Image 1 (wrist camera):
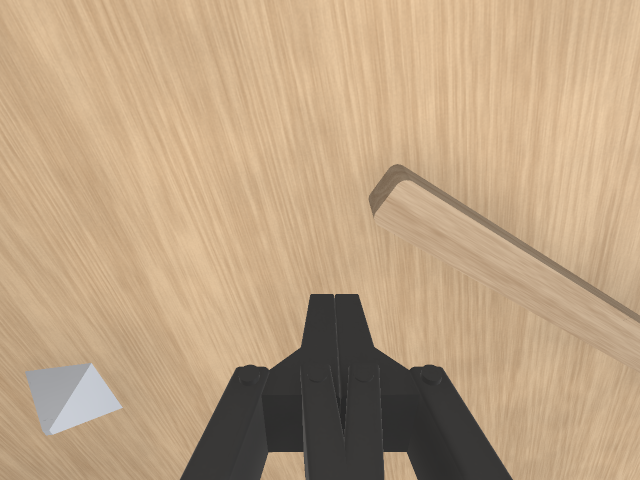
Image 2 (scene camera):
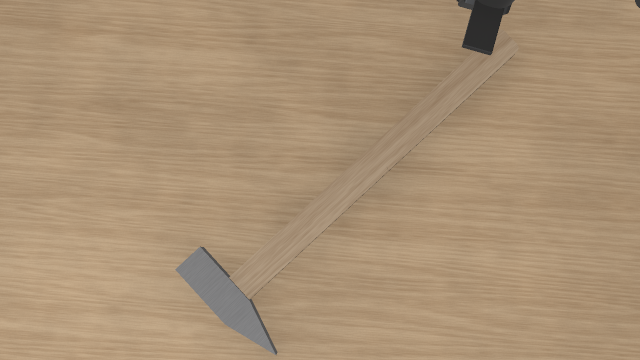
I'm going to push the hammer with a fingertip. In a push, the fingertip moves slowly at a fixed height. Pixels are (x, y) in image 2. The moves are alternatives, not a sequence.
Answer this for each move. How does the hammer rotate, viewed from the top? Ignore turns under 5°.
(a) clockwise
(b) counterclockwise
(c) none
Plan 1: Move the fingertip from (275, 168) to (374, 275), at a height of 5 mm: a
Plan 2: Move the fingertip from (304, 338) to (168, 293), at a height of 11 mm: a
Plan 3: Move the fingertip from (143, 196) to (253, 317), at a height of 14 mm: b
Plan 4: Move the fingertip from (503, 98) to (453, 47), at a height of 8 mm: b
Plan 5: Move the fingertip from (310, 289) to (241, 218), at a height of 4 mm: b
